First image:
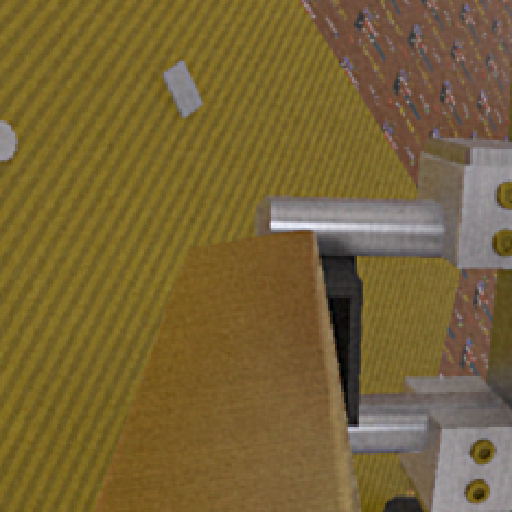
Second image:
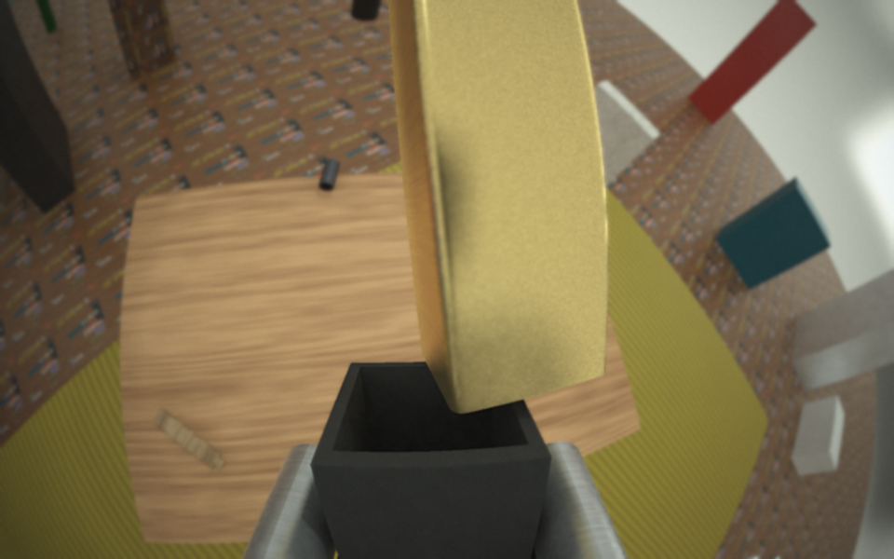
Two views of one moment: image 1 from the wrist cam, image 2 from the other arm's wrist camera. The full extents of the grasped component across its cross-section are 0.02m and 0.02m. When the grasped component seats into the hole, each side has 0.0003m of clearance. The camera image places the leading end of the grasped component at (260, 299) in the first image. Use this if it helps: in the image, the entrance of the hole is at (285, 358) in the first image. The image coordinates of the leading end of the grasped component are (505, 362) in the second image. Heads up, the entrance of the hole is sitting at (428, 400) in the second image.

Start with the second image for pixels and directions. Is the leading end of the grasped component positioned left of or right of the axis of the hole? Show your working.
Tip at (505, 362), hole at (428, 400)
Gap along the axis ≈ 3.1 mm
Pushed straight in, it lands at (504, 382)
Its miss has a component of 76.0 px right
Scale that way ≈ 7.6 px/mm
Offset = 76.0 / 7.6 = 10.0 mm
Answer: Right
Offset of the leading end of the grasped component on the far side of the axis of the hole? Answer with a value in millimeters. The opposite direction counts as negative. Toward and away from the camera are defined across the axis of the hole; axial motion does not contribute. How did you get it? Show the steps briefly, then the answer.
The second image: tip at (505, 362), hole at (428, 400)
The first image: tip at (260, 299), hole at (285, 358)
Let g be the gap along the axis, d the offset away from the second image's camera, and s the offset to the right in the second image
s ≈ 10.0 mm
In the second image it looks 4.7 mm out along the axis: 0.85 g + 0.52 d - 0.06 s = 4.7
In the first image it looks -2.7 mm across the axis (right is positive): -0.97 d + 0.24 s = -2.7
Solving: g = 3.0 mm, d = 5.3 mm
Answer: 5.3
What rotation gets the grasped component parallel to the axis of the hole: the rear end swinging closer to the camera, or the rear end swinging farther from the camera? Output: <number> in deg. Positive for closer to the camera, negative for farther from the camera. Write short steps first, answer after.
Tip at (505, 362)
30 mm back along its center line: (488, 131)
If it were straight, that would be at (509, 130)
The difference has a component of 0.8 px farther from the camera
At about 1.56 px/mm, that's 0.8 / 1.56 = 0.5 mm
Its rear end leans asin(0.5 / 30) = 1° that way, so its tip points closer to the camera
Answer: 1
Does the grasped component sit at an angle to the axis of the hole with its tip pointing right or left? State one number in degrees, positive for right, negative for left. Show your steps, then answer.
Tip at (505, 362)
30 mm back along its center line: (488, 131)
If it were straight, that would be at (509, 130)
The difference has a component of 20.9 px left
At about 8.13 px/mm, that's 20.9 / 8.13 = 2.6 mm
Its rear end leans asin(2.6 / 30) = 5° that way, so its tip points right
Answer: 5
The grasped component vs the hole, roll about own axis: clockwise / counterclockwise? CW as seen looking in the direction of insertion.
Counterclockwise
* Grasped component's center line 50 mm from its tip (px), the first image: (251, 463)
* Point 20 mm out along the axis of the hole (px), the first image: (290, 404)
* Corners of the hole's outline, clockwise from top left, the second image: (360, 366), (494, 362), (528, 444), (331, 450)
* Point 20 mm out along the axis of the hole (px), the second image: (424, 240)
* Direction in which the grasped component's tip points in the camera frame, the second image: [0.09, 0.98, 0.20]
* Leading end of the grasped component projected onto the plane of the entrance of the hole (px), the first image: (260, 294)
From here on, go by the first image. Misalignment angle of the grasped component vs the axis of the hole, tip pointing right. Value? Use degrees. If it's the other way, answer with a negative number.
2
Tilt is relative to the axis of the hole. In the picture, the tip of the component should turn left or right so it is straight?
left
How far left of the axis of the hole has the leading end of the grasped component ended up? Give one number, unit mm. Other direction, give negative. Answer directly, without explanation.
3.1
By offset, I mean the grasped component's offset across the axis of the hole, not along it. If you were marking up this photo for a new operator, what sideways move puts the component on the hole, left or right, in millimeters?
Right, 3.1 mm
